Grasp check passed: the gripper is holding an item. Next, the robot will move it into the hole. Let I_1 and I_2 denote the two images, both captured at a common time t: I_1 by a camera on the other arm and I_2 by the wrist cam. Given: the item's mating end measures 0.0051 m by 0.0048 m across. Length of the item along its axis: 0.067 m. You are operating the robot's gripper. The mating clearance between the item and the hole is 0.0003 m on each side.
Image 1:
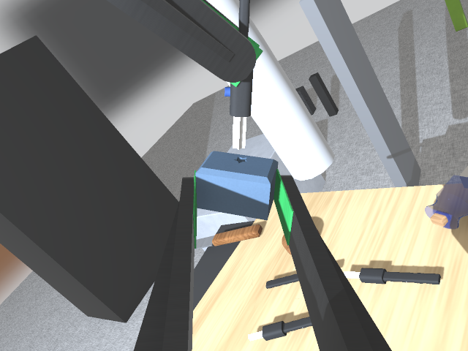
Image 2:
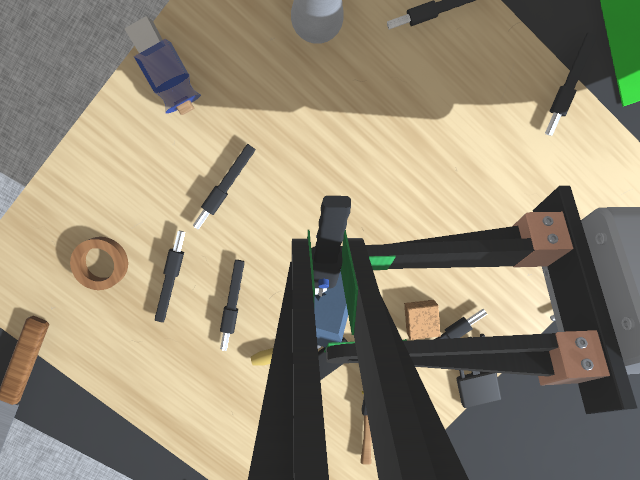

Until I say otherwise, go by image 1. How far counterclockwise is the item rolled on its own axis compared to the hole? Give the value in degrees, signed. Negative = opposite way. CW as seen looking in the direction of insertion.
15
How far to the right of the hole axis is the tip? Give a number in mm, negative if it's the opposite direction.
-1.1
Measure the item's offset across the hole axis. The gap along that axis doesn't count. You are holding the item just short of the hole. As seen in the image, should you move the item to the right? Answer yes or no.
Yes
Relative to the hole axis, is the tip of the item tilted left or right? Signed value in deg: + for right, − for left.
0
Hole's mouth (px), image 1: [240, 159]
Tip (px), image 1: [238, 147]
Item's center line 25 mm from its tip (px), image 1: [241, 85]
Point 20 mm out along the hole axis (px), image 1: [243, 112]
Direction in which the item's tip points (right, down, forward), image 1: [-0.03, 0.87, 0.48]
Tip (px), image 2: [319, 290]
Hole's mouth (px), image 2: [317, 292]
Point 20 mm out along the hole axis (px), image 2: [321, 274]
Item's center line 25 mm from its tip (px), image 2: [324, 265]
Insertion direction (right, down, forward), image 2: [-0.06, 0.41, 0.91]
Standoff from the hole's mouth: 5.6 mm
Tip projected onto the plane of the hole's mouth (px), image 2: [318, 295]
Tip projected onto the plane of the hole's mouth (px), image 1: [238, 159]
